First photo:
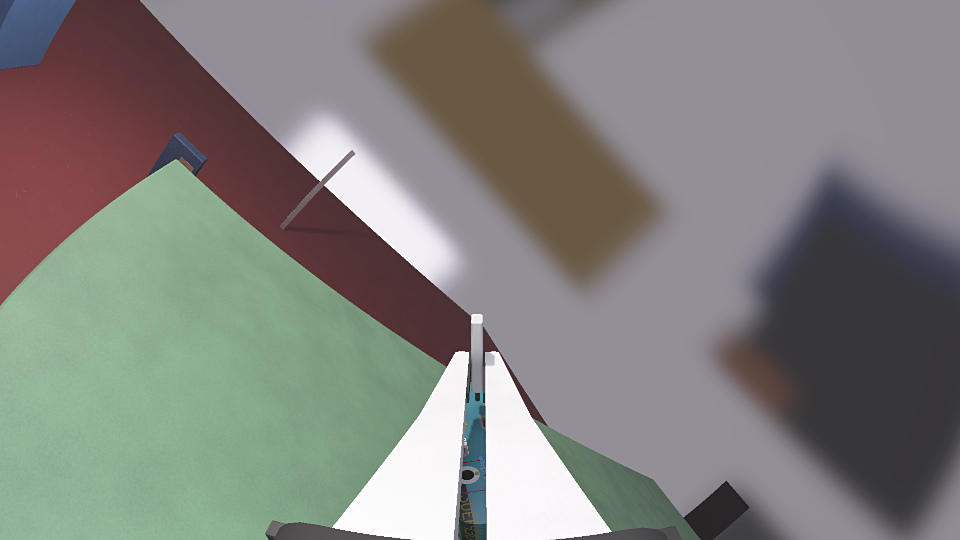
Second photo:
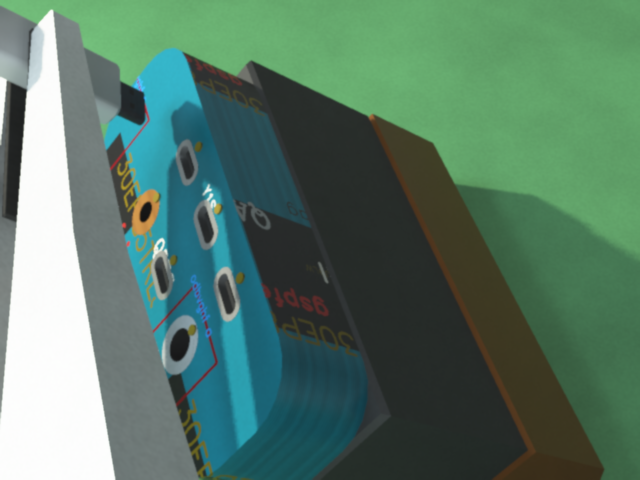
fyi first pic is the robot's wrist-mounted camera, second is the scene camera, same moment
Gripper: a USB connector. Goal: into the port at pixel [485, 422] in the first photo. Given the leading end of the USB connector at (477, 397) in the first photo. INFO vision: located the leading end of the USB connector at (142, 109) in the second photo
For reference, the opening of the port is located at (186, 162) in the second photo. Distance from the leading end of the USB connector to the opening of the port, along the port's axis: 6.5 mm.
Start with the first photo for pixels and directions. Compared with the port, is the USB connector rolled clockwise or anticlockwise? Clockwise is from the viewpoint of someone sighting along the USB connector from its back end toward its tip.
Clockwise
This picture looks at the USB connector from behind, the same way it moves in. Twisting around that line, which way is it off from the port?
Clockwise.
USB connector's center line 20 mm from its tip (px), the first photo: (477, 365)
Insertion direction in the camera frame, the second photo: [0.74, 0.27, 0.62]
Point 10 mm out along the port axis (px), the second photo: (143, 145)
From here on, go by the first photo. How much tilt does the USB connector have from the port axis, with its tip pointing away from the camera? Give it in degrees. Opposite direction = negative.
-2
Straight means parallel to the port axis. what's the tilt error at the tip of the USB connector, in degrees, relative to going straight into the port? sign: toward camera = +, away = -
+2°
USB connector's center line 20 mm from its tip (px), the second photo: (54, 66)
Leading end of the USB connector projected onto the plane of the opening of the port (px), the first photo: (478, 406)
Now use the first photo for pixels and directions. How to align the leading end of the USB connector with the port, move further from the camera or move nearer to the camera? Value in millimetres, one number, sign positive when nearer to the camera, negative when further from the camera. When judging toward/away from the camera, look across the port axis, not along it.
+13.6
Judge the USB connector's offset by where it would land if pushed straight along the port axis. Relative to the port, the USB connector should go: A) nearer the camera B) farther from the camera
A
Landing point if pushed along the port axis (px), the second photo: (169, 120)
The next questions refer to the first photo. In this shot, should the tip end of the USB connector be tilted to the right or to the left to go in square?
It should be tilted to the right.
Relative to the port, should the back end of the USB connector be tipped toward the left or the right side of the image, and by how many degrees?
Toward the left side, 2 degrees
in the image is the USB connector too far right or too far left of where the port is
too far left
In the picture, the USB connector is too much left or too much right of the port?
Too much left
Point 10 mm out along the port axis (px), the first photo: (484, 407)
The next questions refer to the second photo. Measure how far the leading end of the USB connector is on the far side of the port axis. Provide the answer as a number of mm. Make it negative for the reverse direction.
+12.5
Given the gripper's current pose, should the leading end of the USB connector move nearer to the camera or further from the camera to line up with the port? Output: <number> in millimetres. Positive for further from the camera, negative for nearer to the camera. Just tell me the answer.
-12.5
